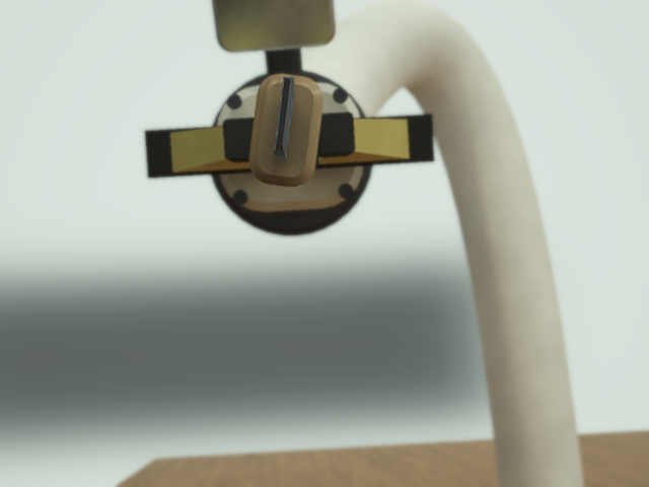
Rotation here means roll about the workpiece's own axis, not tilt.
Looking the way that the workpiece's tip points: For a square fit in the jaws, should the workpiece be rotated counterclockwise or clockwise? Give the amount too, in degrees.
clockwise, 10.6 degrees
